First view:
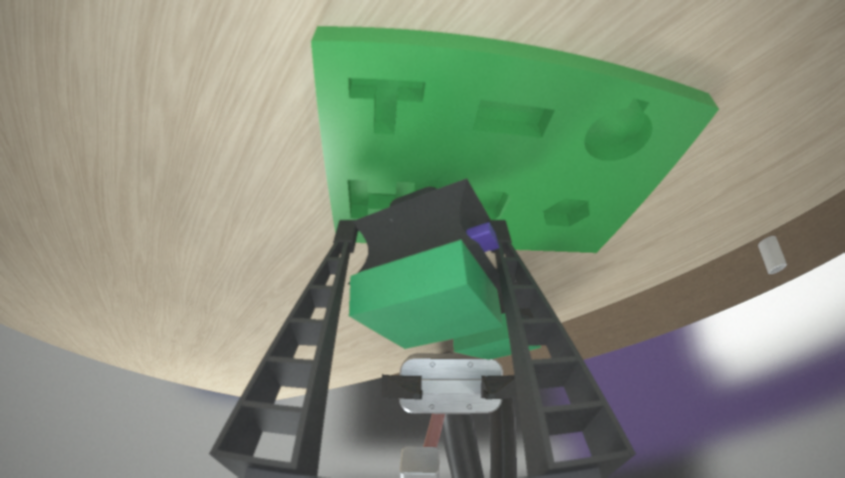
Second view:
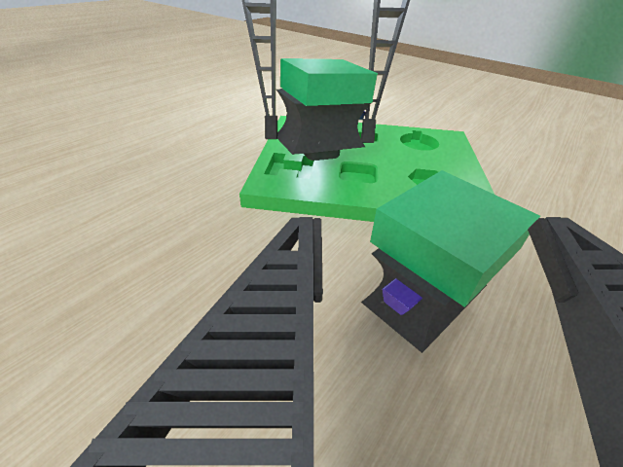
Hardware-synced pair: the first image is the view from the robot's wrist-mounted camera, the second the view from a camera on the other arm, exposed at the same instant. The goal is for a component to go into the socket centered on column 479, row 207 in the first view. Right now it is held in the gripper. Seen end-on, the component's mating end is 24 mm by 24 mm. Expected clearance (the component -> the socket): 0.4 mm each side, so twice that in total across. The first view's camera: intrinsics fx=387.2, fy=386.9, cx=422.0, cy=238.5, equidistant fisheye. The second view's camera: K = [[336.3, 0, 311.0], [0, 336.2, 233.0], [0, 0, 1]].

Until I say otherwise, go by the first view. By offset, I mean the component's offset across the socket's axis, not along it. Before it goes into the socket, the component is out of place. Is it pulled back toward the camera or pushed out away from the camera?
Pulled back
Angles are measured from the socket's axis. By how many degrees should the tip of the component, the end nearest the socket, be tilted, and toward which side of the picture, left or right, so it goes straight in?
3° to the right
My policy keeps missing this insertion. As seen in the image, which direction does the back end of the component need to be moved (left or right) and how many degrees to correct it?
Left, 3 degrees
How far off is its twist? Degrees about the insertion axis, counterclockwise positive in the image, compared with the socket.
+32
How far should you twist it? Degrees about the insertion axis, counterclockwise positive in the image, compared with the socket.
-32
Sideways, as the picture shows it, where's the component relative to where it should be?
Too far left
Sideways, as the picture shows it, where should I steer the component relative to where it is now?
Further right
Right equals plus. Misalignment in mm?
-26.9 mm
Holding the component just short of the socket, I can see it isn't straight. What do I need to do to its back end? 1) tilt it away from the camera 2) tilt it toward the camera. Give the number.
1
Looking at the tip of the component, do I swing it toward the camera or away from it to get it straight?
Toward
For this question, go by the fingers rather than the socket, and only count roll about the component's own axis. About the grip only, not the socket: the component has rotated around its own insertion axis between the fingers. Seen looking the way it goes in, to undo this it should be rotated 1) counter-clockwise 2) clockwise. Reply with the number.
2
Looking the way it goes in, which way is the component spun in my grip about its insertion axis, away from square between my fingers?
Counterclockwise
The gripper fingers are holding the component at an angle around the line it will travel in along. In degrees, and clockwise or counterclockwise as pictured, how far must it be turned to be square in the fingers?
26 degrees, clockwise
